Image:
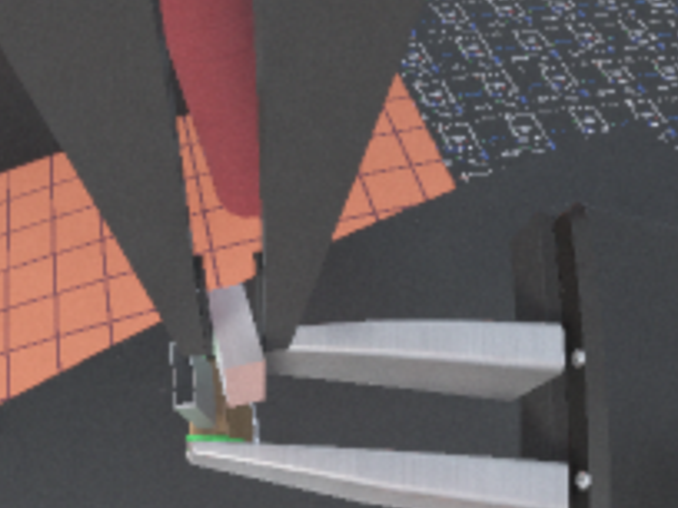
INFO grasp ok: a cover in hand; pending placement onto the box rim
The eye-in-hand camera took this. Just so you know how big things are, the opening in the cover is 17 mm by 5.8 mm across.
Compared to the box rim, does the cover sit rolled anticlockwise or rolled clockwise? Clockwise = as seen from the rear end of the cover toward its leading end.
Anticlockwise
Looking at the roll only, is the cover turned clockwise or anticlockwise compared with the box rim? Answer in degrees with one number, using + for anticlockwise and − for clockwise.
+9
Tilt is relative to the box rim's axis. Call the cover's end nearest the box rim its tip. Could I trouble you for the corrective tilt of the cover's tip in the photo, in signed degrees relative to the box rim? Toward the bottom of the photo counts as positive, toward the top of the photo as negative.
-15°
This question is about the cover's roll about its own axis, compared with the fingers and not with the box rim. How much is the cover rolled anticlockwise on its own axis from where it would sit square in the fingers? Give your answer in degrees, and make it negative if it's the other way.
+9
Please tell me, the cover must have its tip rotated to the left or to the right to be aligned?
To the right.
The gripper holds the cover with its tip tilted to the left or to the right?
The tip is tilted to the left.
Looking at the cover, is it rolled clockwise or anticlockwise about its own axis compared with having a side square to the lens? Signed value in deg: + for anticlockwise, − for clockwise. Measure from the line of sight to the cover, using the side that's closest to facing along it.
+9
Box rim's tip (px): (183, 373)
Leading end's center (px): (236, 366)
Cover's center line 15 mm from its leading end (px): (234, 329)
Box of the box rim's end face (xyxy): [170, 338, 196, 409]
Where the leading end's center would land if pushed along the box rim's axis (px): (239, 371)
